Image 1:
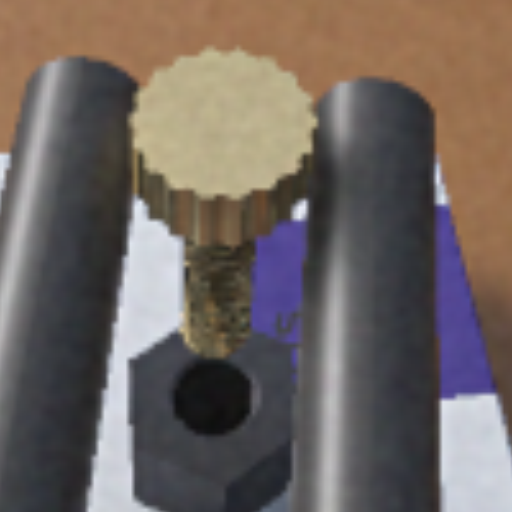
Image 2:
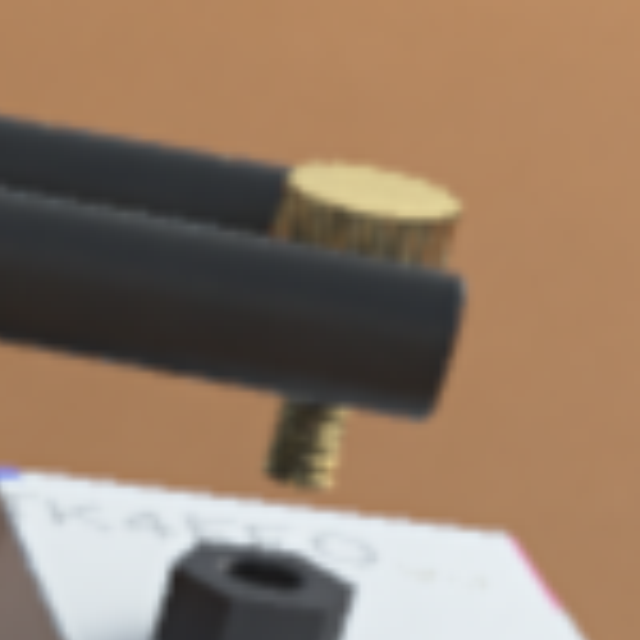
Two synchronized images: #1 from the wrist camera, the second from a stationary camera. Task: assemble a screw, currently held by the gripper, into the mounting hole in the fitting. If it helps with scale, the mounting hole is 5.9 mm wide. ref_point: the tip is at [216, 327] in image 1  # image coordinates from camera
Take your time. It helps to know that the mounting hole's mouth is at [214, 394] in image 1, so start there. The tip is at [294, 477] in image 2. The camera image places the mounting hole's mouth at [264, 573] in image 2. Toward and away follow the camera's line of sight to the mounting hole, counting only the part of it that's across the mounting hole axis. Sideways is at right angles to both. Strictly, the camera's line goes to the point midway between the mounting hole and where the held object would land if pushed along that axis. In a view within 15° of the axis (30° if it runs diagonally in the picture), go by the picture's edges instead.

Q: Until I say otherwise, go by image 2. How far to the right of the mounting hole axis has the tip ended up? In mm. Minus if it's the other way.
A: +0.2
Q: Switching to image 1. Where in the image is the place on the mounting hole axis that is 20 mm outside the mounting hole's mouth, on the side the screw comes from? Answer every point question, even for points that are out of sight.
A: [220, 215]
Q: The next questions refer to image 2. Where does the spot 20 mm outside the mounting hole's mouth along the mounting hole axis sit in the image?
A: [337, 313]
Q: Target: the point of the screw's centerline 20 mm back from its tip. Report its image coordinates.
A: [368, 212]
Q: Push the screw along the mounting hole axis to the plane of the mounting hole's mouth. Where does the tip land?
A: [267, 574]
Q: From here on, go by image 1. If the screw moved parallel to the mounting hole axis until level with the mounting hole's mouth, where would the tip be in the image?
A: [213, 391]
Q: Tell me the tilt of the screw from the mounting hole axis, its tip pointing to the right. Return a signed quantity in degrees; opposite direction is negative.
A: 0.0
